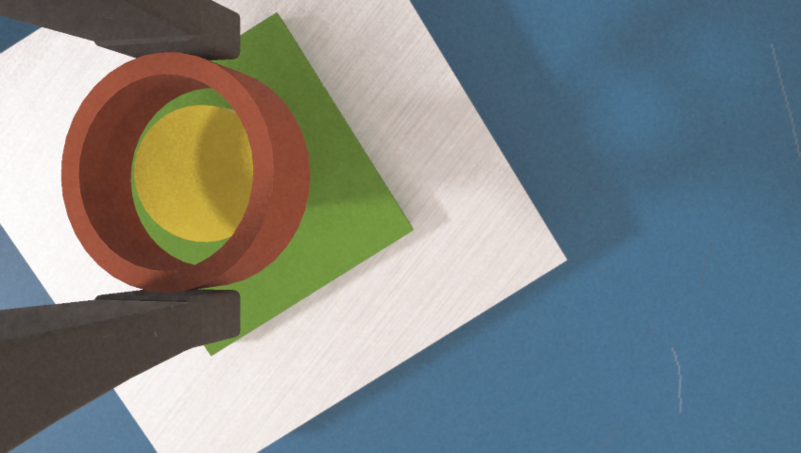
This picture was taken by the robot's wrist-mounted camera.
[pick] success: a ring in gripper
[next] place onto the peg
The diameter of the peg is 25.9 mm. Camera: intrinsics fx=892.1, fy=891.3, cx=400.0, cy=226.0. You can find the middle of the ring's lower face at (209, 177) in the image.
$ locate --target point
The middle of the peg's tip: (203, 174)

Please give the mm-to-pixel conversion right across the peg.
5.3
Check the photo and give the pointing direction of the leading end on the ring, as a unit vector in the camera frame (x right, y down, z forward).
[0.28, 0.00, 0.96]
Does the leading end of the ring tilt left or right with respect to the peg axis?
right
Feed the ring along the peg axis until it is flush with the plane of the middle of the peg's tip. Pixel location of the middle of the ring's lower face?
(228, 172)
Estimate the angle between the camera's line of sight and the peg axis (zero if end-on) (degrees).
11
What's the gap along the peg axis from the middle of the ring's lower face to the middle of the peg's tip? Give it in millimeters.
Hard to tell when looking along the axis: probably 13 to 31 mm. A side view would help.
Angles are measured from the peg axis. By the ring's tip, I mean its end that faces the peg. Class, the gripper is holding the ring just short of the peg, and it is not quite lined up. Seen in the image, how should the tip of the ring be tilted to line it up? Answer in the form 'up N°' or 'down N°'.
up 6°
